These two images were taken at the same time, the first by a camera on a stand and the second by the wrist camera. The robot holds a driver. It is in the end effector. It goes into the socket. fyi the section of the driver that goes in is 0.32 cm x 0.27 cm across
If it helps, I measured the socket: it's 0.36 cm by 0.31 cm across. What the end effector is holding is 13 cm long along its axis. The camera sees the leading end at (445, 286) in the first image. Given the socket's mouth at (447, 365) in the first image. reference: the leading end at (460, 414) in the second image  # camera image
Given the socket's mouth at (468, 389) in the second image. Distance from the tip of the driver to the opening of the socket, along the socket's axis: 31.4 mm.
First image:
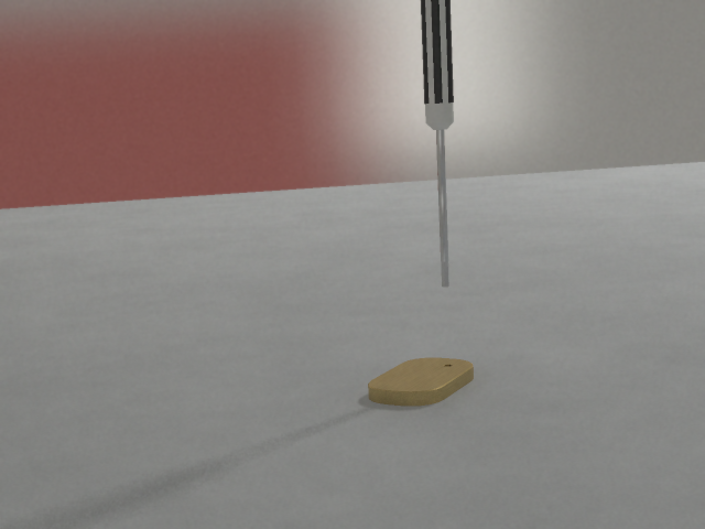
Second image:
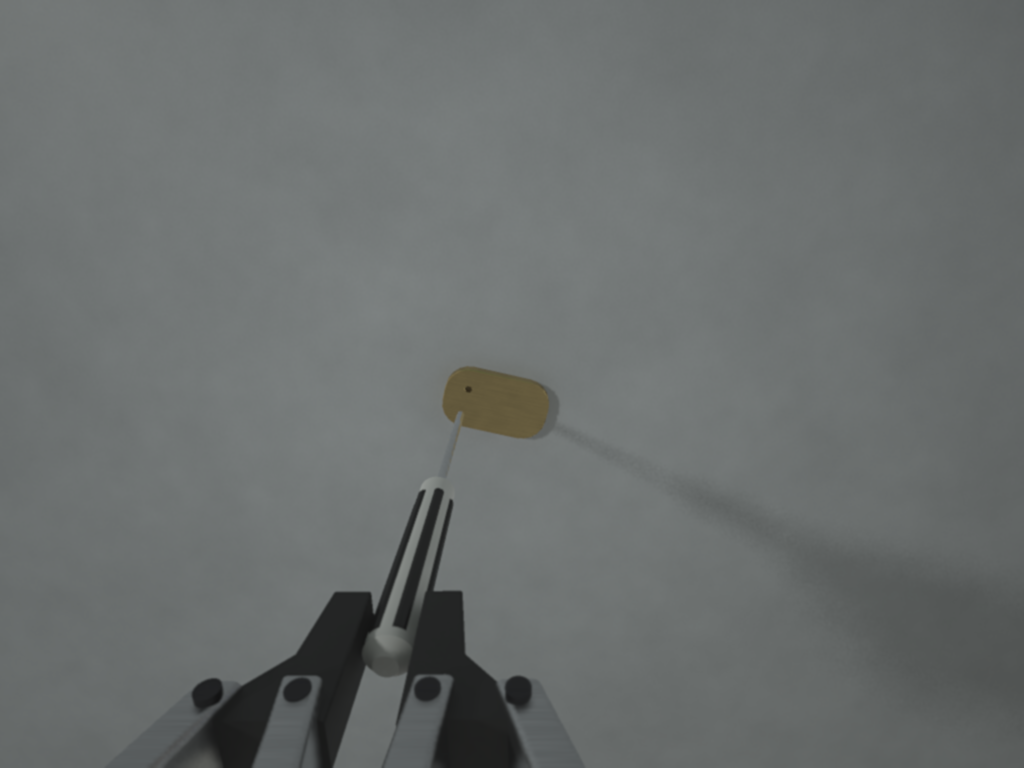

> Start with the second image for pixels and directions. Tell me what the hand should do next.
Turn the driver 13.9 degrees clockwise, as seen from its rear end. Move the driver 0.8 mm right. Then guide it straight in.
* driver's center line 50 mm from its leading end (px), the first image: (441, 158)
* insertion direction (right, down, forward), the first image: [0.05, 0.99, 0.16]
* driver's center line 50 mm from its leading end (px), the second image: (443, 470)
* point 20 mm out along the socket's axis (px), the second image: (464, 405)
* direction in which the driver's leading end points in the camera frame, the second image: [0.02, -0.33, 0.94]
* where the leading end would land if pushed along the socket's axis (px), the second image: (466, 388)
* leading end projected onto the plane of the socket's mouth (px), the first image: (448, 365)

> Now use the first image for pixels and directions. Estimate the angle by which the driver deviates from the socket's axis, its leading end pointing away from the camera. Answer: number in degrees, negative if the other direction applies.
-1.0

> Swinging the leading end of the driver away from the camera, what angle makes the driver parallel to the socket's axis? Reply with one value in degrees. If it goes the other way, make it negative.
+1.0

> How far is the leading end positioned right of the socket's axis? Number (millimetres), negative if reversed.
+0.5
